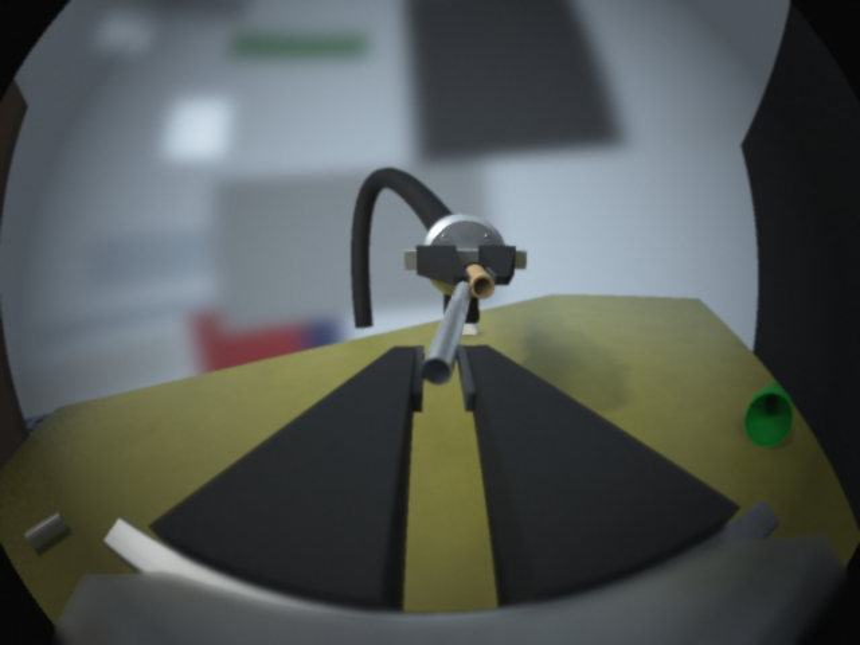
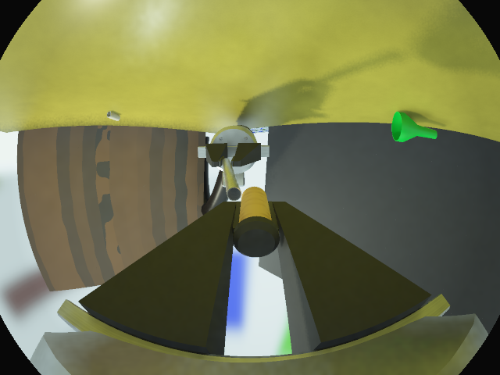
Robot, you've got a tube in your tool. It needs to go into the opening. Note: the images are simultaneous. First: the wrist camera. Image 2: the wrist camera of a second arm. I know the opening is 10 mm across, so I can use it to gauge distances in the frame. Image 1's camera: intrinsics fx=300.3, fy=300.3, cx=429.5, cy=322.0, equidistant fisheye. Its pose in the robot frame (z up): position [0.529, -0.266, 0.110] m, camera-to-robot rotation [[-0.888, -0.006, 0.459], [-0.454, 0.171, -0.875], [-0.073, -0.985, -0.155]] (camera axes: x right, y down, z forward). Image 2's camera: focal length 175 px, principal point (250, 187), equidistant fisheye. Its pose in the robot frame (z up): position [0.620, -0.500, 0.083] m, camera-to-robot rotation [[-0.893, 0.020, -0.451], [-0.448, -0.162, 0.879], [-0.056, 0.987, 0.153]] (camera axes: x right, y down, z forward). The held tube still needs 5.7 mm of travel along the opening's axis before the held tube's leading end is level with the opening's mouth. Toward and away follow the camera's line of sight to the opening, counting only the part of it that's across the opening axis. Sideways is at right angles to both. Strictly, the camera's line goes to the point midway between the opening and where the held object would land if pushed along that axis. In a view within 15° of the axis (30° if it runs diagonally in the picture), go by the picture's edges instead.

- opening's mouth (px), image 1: (482, 287)
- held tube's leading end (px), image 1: (463, 289)
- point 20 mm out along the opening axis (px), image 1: (489, 297)
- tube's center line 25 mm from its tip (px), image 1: (459, 304)
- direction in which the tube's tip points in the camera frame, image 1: [0.19, -0.36, 0.92]
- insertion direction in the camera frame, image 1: [0.00, -0.36, 0.93]
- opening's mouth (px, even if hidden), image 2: (254, 198)
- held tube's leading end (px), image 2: (234, 194)
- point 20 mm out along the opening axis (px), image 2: (253, 185)
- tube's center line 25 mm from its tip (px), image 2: (230, 180)
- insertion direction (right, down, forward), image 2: [0.00, 0.36, -0.93]
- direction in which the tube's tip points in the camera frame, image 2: [0.18, 0.35, -0.92]
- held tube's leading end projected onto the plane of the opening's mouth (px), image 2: (233, 198)
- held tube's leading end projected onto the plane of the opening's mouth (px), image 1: (462, 286)
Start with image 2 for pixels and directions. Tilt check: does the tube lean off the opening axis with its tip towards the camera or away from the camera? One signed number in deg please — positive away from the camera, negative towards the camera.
-0.9
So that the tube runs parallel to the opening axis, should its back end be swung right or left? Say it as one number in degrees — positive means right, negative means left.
+10.5
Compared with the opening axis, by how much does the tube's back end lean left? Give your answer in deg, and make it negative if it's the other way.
+10.5
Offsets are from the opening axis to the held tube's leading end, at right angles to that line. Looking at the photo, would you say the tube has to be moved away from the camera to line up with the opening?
No
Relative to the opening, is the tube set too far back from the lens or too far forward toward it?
Too far back from the lens, 1.2 mm.
